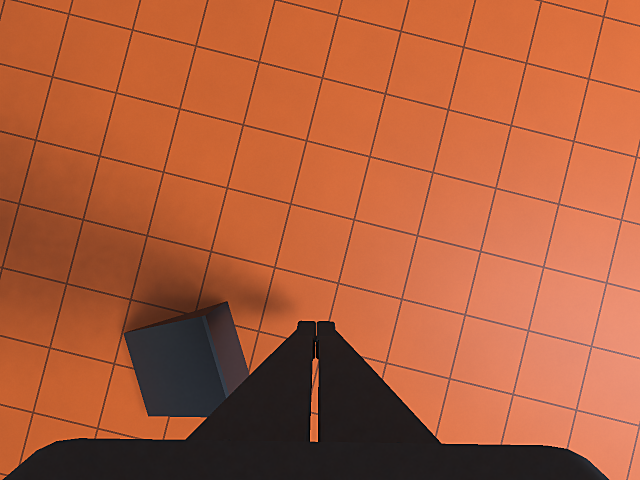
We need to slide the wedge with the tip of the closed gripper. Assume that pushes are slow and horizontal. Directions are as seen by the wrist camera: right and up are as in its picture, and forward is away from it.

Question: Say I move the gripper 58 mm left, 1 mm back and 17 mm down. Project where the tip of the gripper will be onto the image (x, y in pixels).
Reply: (210, 362)

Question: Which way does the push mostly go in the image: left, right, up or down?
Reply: left

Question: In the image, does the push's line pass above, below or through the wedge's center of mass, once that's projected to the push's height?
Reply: Through it

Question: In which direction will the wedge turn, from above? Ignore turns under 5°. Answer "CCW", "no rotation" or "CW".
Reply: no rotation

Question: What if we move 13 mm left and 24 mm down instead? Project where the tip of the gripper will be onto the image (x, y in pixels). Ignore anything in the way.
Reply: (291, 373)
